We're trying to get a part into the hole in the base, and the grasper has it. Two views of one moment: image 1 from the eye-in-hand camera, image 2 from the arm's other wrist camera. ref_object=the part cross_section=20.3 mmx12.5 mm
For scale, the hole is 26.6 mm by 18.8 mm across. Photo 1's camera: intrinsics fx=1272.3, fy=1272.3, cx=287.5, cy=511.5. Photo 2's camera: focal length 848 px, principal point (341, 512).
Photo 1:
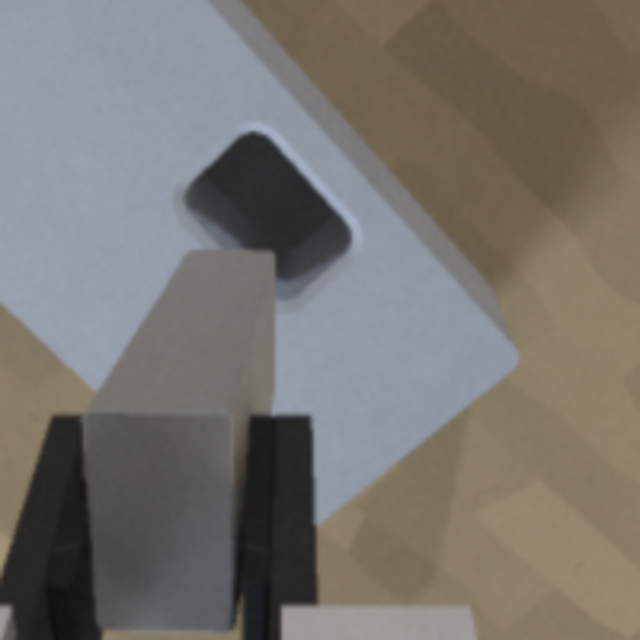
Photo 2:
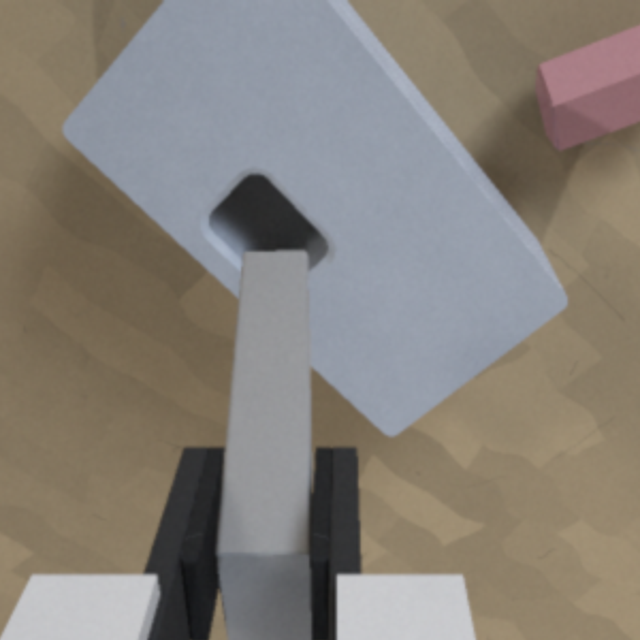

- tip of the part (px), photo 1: (231, 322)
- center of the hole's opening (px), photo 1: (268, 221)
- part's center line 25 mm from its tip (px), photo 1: (215, 367)
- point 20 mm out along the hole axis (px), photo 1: (264, 255)
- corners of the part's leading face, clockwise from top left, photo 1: (185, 249), (275, 250), (275, 392), (189, 390)
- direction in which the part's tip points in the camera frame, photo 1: [0.04, -0.36, 0.93]
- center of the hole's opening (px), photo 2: (268, 237)
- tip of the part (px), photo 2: (277, 297)
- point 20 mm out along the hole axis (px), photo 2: (264, 271)
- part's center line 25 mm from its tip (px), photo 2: (275, 371)
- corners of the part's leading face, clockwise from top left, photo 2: (242, 250), (307, 249), (310, 339), (250, 340)
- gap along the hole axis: 40.8 mm
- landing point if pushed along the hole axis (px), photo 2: (284, 223)
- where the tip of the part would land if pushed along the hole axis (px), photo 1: (244, 242)

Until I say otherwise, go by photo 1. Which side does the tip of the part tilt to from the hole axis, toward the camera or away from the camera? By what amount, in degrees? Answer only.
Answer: 6° away

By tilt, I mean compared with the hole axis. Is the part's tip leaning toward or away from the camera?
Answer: It's leaning away from the camera.

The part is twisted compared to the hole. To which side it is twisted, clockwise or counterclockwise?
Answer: Clockwise

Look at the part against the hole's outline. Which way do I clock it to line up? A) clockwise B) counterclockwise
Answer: B

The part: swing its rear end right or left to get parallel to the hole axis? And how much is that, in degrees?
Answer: 2° right

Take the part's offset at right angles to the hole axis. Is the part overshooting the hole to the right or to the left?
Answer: left

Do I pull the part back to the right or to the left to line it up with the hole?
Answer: right

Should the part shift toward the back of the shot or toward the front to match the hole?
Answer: Toward the front

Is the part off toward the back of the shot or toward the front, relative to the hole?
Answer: Toward the back

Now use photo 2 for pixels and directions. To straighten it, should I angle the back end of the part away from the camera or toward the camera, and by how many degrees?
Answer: Toward the camera, 6 degrees
